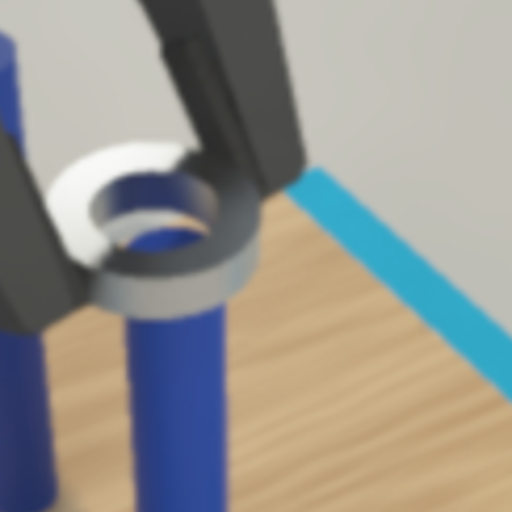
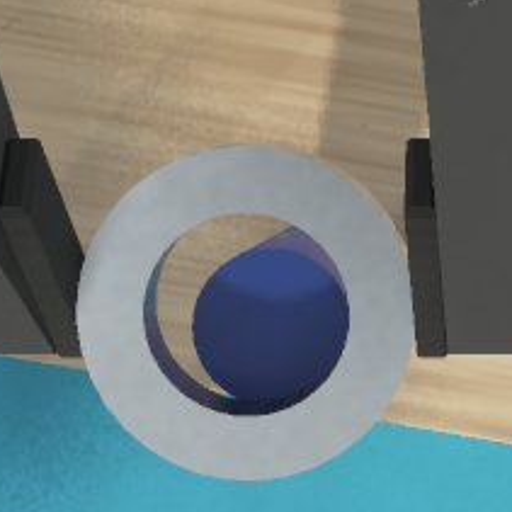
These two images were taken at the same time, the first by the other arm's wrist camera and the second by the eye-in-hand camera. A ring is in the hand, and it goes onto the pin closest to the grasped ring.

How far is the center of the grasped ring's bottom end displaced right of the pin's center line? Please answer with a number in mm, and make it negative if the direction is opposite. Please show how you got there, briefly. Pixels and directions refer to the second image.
Leading end at (254, 304), pin at (272, 328)
Gap along the axis ≈ 0.5 mm
Pushed straight on, it lands at (256, 303)
Its miss has a component of 15.7 px left
Scale that way ≈ 18.06 px/mm
Offset = 15.7 / 18.06 = 0.9 mm
Answer: -0.9

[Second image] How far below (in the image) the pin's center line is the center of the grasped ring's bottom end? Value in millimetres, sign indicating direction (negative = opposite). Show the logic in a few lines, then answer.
Leading end at (254, 304), pin at (272, 328)
Gap along the axis ≈ 0.5 mm
Pushed straight on, it lands at (256, 303)
Its miss has a component of 24.8 px up in the image
Scale that way ≈ 17.94 px/mm
Offset = 24.8 / 17.94 = 1.4 mm
Answer: -1.4

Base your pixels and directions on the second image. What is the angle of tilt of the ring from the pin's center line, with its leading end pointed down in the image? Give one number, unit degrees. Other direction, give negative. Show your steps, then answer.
Leading end at (254, 304)
10 mm back along its center line: (235, 330)
If it were straight, that would be at (229, 324)
The difference has a component of 6.7 px down in the image
At about 19.93 px/mm, that's 6.7 / 19.93 = 0.3 mm
Its tail end leans asin(0.3 / 10) = 2° that way, so its leading end points up in the image
Answer: -2
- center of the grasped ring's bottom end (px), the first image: (153, 251)
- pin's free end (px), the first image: (172, 259)
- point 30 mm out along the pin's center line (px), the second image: (184, 412)
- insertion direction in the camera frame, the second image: [-0.01, -0.11, 0.99]
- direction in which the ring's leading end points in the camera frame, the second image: [-0.03, -0.14, 0.99]
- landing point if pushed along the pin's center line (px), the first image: (153, 256)

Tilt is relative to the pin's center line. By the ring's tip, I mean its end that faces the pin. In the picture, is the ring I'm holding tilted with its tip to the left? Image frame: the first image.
Yes

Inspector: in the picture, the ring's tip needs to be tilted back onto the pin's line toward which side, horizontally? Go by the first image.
Right
